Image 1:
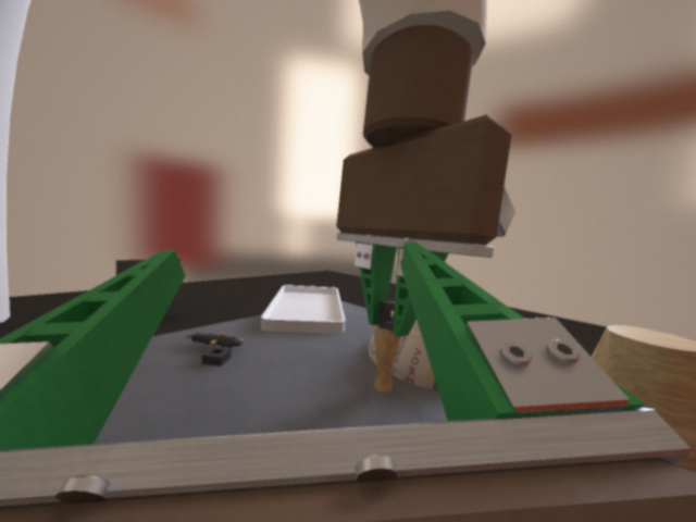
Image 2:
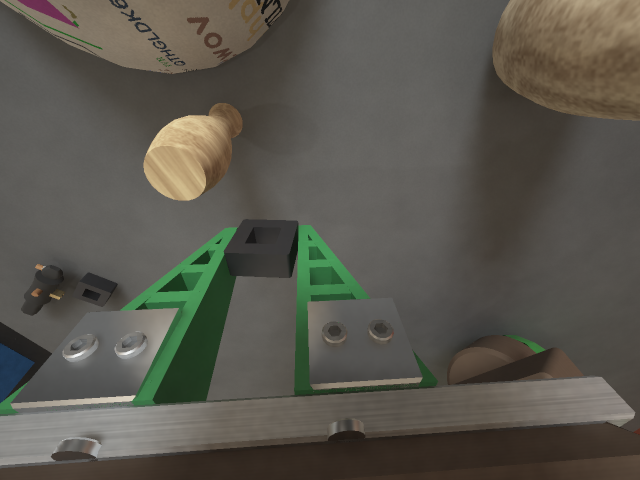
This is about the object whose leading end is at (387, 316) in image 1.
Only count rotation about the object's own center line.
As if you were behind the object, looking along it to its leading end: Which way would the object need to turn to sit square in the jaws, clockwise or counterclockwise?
counterclockwise
